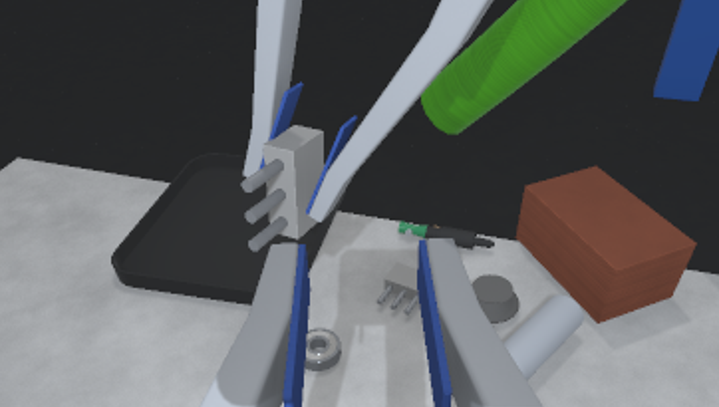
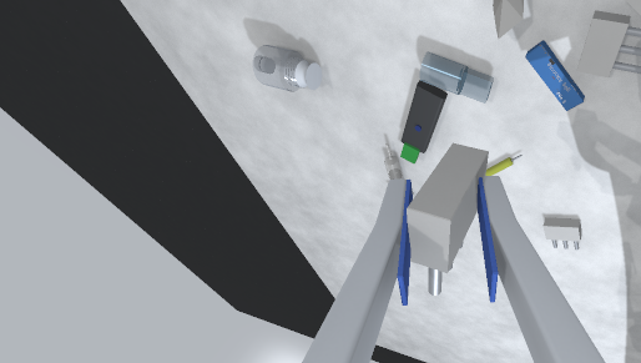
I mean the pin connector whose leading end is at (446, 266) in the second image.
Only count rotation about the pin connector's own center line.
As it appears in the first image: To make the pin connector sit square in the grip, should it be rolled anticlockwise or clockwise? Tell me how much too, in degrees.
clockwise, 22°

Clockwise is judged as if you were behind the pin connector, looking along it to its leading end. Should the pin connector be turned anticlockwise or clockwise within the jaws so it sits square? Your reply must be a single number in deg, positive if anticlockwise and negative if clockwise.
22

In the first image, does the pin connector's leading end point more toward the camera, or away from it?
toward
